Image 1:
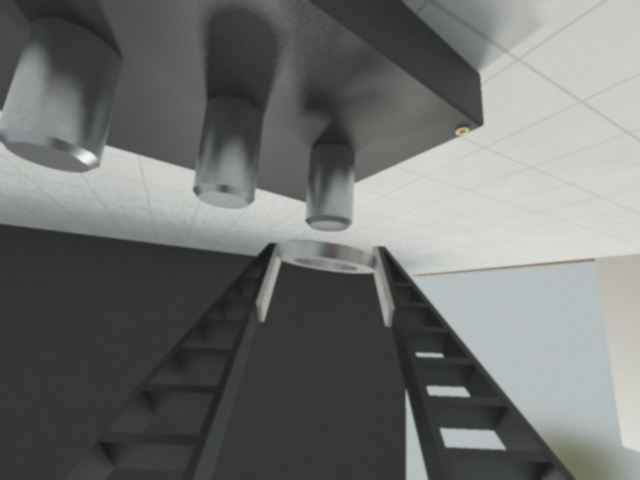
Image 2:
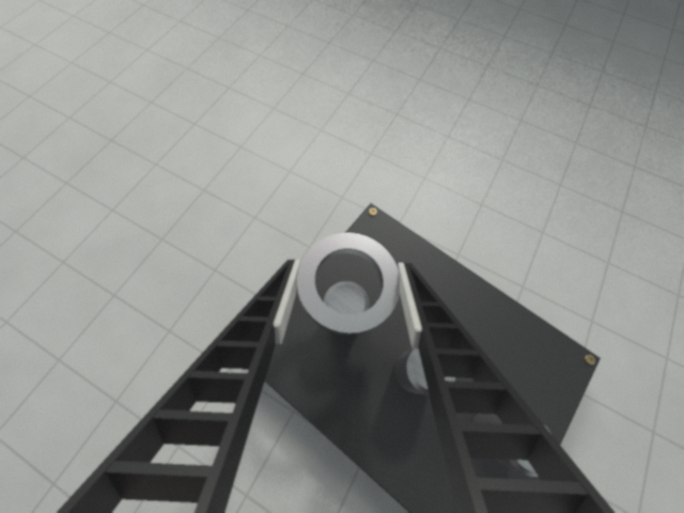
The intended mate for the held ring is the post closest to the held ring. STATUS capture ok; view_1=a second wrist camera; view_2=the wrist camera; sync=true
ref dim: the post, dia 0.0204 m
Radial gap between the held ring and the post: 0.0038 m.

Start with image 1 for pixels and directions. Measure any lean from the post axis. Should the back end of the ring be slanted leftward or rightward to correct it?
It should be slanted rightward.
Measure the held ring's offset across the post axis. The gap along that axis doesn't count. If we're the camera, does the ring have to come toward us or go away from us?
toward us
